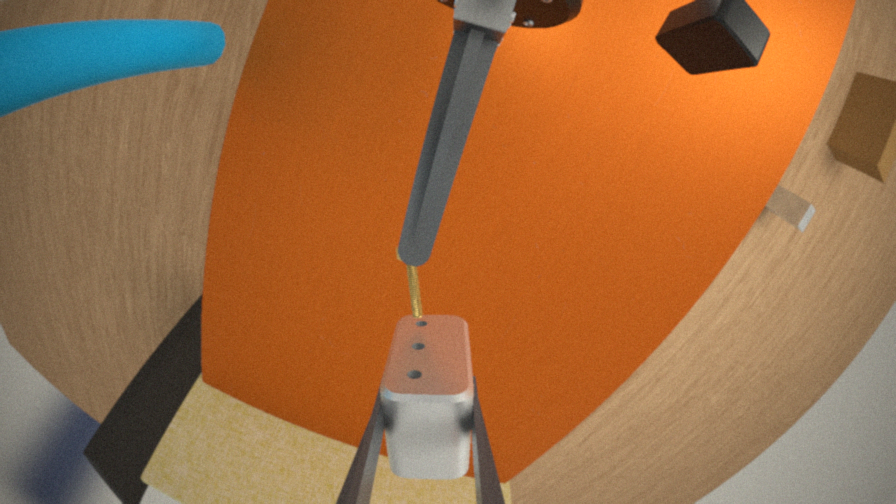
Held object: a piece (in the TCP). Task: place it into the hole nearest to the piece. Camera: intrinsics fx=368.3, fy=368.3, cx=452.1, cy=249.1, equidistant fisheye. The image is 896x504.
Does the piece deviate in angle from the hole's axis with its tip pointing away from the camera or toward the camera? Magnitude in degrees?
1° toward

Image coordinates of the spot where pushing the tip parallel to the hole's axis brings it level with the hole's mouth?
(418, 326)

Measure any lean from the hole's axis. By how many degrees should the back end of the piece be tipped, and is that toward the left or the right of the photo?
5°, toward the right.

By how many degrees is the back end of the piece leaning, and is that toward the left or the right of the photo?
5°, toward the left.

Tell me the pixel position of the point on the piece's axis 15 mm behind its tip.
(414, 286)

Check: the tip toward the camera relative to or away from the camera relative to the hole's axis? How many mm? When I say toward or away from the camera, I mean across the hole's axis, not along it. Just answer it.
3.1 mm toward

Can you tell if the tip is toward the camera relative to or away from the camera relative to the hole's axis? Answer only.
Toward

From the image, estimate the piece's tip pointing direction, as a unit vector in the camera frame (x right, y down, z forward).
[0.08, 0.96, 0.27]

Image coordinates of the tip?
(417, 315)

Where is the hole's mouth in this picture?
(421, 323)

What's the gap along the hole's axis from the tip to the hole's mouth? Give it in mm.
5.9 mm

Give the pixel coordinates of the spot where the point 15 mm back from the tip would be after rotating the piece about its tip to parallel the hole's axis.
(417, 286)
